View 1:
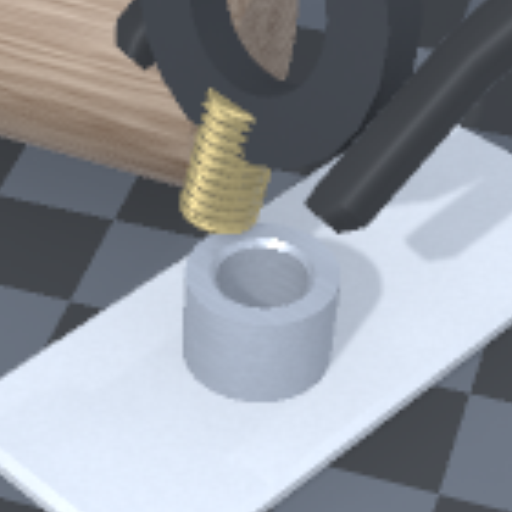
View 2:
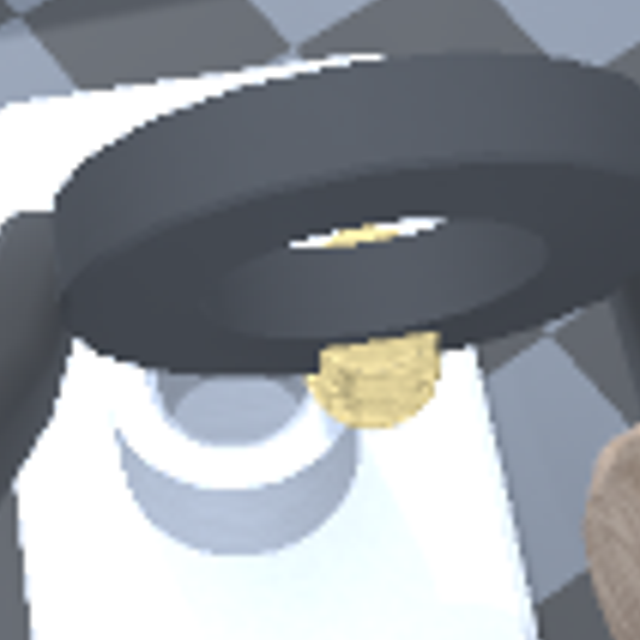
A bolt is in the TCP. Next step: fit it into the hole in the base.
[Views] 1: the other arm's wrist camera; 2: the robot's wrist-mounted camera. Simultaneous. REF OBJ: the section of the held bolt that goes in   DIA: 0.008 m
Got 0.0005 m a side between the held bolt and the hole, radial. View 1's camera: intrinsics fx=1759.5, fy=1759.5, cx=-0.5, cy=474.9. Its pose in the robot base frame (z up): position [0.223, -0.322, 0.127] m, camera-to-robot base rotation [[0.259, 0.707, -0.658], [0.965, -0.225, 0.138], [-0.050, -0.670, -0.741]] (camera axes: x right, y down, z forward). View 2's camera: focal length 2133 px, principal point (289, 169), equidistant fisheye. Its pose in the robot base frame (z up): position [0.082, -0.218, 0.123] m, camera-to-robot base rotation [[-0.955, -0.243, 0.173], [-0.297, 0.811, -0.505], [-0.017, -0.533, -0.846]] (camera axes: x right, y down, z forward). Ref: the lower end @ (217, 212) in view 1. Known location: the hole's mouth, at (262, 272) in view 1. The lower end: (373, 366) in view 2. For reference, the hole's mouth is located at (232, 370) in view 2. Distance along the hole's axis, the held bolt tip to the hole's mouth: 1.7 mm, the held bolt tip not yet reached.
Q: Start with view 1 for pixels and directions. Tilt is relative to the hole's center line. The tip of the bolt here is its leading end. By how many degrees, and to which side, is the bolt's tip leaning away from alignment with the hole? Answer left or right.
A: 10 degrees, left
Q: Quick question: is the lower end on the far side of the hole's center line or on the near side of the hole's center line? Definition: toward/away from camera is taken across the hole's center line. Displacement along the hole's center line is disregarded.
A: Far side
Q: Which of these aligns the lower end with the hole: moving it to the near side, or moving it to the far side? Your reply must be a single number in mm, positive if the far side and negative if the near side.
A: -7
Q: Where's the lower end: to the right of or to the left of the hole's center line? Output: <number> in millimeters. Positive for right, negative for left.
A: -5
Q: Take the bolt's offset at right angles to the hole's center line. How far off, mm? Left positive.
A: 5 mm
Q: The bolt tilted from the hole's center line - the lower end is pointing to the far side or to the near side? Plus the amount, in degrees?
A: 6° to the near side
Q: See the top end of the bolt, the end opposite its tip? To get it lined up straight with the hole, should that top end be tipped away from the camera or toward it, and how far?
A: Toward the camera, 6 degrees.
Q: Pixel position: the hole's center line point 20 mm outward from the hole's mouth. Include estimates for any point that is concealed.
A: (276, 101)
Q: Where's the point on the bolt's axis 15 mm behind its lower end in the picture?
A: (253, 79)
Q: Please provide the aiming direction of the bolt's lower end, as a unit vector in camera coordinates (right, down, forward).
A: [-0.13, 0.72, 0.68]
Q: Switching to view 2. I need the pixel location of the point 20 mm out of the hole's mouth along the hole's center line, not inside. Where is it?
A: (215, 187)
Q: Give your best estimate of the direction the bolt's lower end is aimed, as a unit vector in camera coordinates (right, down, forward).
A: [0.05, 0.35, 0.93]
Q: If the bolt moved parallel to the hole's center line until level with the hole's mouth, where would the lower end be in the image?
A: (373, 379)
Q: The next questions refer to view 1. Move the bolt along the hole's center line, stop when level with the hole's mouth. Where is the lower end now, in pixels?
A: (217, 226)
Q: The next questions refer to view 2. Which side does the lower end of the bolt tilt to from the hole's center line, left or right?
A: Right
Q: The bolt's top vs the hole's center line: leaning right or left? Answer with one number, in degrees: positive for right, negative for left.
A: -2
